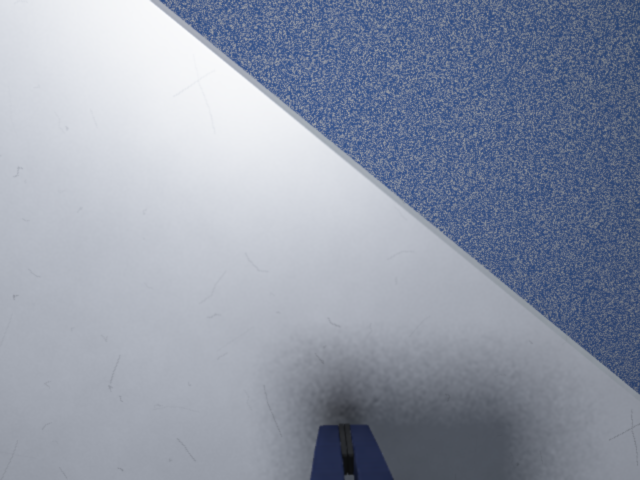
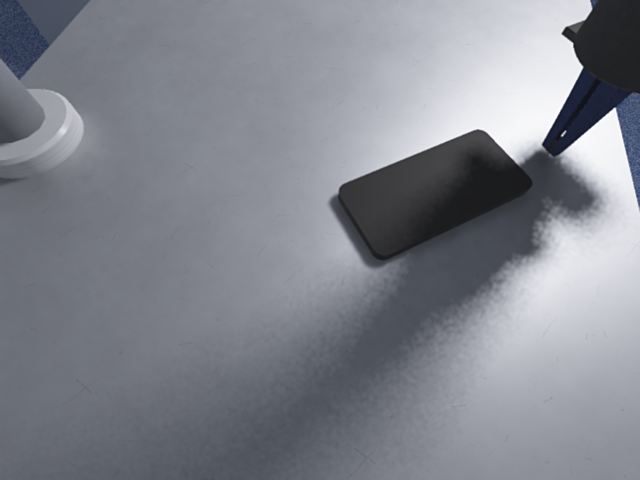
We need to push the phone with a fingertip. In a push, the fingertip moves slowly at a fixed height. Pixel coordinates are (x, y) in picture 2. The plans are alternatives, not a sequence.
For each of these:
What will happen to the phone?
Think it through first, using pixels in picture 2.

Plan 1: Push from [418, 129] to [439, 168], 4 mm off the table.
Center of mass: [434, 189]
Looking along the push, its line passes 13 mm left of the center of mass.
Pushing on the left turns it clockwise.
Answer: It slides, and turns clockwise by about 10° (seen from above).

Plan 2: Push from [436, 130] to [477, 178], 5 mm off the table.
Center of mass: [434, 189]
Looking along the push, its line passes 39 mm left of the center of mass.
Pushing on the left turns it clockwise.
Answer: It slides, and turns clockwise by about 30° (seen from above).

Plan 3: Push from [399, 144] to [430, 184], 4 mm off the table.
Center of mass: [434, 189]
The line of the push goes through the center of mass.
That leaves almost no lever to turn it.
Answer: It slides along with almost no turn.

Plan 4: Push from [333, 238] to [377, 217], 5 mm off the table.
Center of mass: [434, 189]
Looking along the push, its line passes 1 mm right of the center of mass.
That leaves almost no lever to turn it.
Answer: It slides along with almost no turn.

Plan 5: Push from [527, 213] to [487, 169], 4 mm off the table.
Center of mass: [434, 189]
Looking along the push, its line passes 53 mm right of the center of mass.
Pushing on the right turns it counterclockwise.
Answer: It slides, and turns counterclockwise by about 20° (seen from above).

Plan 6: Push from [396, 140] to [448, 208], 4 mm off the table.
Center of mass: [434, 189]
The line of the push goes through the center of mass.
That leaves almost no lever to turn it.
Answer: It slides along with almost no turn.
